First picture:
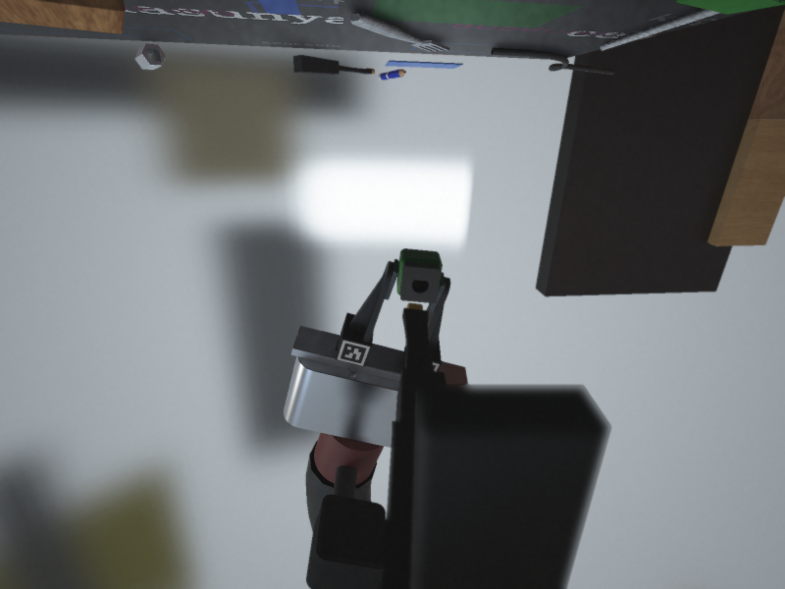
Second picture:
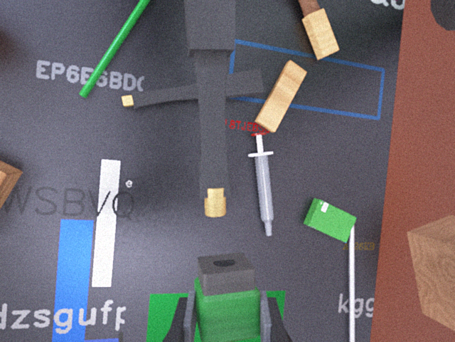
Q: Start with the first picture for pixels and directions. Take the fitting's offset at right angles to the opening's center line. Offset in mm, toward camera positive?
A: -2.3 mm
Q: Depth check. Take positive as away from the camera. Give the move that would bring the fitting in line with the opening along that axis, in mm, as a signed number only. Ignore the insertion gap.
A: -2.3
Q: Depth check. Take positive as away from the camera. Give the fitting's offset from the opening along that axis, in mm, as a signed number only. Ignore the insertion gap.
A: +2.3
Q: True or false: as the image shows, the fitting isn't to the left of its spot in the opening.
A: False
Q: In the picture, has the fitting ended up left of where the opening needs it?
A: Yes
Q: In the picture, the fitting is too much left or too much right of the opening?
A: Too much left
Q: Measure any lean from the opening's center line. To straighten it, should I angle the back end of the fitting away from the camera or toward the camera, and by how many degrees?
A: Toward the camera, 2.8 degrees
